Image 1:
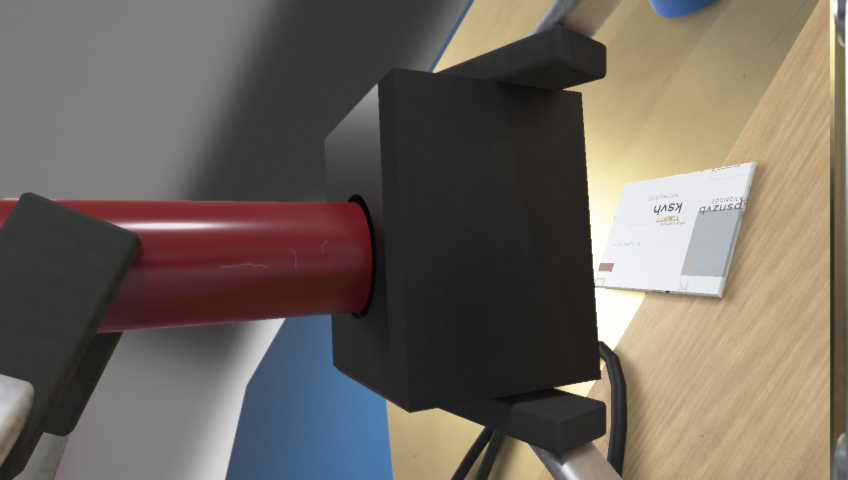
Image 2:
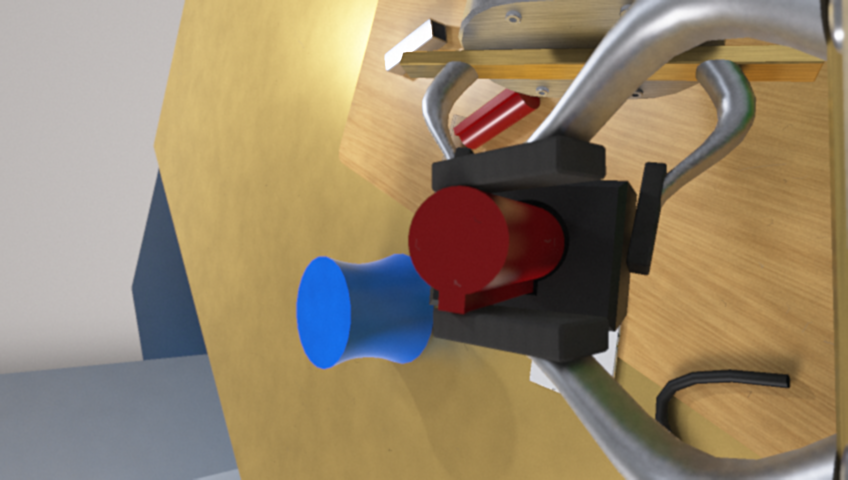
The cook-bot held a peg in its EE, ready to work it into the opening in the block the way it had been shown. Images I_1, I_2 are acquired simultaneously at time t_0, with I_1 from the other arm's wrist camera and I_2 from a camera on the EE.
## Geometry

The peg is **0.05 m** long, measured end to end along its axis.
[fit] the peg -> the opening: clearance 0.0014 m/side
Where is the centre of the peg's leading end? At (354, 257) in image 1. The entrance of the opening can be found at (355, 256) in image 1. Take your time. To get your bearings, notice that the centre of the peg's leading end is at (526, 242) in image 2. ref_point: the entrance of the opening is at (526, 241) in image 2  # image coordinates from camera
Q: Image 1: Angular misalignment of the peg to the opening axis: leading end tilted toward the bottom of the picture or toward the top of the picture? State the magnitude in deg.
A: 0.0 degrees
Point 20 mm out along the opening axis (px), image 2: (505, 240)
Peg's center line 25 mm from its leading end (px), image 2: (498, 241)
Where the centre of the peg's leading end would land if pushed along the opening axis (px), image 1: (355, 257)
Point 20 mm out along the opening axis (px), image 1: (238, 260)
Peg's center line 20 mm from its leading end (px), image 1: (236, 261)
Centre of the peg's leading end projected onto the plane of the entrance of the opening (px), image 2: (527, 242)
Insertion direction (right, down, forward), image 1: [0.91, -0.02, 0.42]
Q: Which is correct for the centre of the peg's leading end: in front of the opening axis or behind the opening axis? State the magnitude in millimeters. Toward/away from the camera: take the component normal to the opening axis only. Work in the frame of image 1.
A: 0.4 mm behind
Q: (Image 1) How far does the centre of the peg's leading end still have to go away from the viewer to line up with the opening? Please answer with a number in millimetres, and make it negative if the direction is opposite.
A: -0.4
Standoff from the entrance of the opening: 0.2 mm
